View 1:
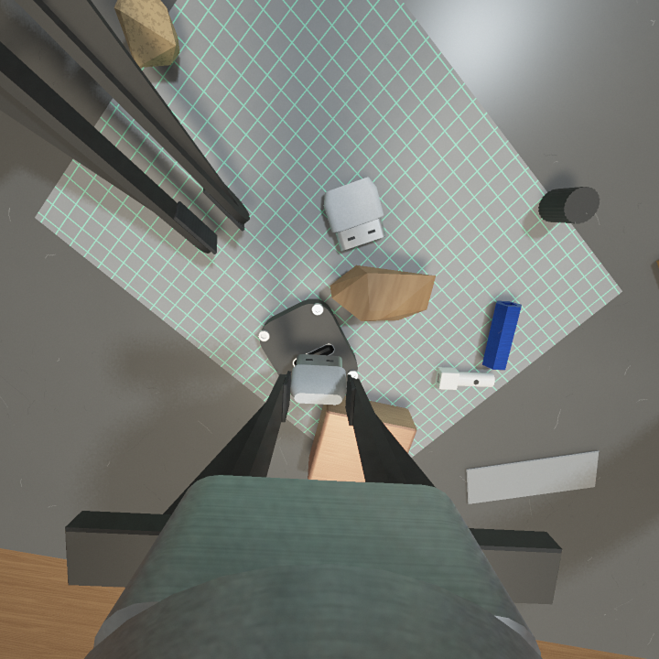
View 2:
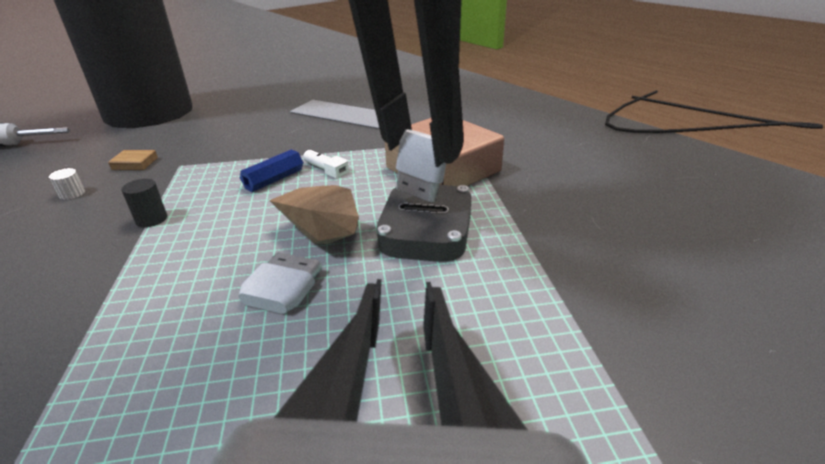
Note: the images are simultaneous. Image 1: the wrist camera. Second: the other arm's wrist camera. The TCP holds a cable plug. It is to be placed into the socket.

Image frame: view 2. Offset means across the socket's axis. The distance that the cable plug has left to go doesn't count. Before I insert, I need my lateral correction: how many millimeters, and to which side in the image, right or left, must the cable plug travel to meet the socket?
4.0 mm, right

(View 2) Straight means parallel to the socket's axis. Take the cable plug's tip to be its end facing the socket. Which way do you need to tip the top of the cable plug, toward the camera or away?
toward

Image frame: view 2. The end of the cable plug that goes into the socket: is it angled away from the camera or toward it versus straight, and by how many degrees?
Toward the camera, 13°

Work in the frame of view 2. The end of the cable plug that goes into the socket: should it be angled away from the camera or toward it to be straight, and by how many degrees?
Away from the camera, 13°

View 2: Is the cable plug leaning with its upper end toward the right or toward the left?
Its upper end is leaning toward the right.

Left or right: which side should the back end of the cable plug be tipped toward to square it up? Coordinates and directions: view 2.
Left

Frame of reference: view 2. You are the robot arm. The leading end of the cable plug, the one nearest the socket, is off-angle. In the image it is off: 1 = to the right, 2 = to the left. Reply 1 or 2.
2
